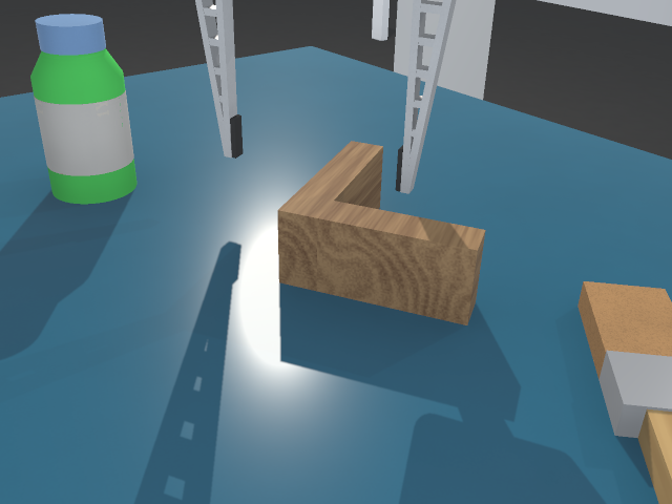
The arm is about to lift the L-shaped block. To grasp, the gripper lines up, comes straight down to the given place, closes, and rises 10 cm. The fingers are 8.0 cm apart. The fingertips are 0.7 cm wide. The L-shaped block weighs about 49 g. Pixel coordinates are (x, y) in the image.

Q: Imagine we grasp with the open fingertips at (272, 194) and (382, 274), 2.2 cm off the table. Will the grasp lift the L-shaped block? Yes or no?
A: No
